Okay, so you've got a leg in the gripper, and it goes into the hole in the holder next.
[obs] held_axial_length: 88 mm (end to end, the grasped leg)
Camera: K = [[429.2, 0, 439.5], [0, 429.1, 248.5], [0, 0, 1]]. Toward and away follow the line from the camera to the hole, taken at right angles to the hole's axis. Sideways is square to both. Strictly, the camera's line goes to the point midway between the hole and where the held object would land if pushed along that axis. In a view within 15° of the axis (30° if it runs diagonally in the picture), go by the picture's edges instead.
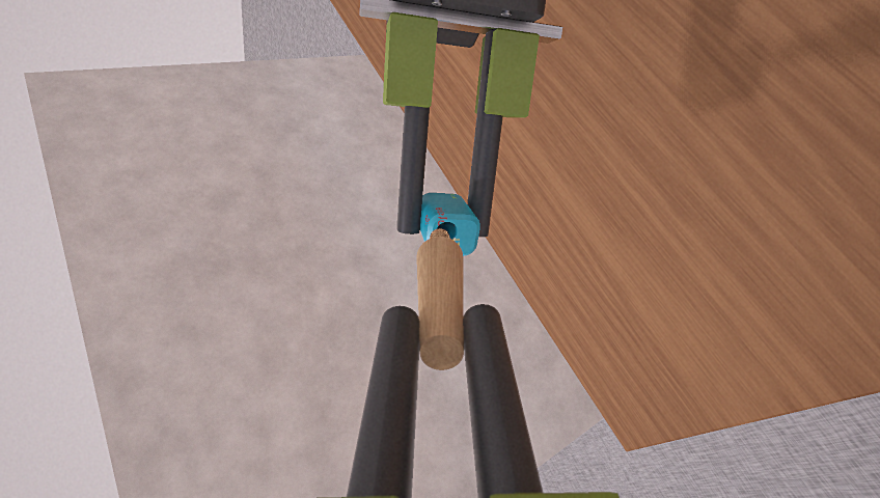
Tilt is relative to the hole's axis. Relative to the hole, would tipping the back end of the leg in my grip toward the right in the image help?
Yes

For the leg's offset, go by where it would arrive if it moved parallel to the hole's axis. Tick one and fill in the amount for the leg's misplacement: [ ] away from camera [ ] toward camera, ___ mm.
Toward camera, 3.8 mm

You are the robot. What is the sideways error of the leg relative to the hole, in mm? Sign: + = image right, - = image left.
-4.4 mm

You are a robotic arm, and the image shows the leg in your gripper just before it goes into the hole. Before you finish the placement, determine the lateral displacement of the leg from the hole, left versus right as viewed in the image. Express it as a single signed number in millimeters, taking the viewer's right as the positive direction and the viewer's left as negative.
-4.4 mm

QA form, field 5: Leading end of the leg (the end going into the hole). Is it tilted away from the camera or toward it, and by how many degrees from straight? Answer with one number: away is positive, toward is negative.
4°
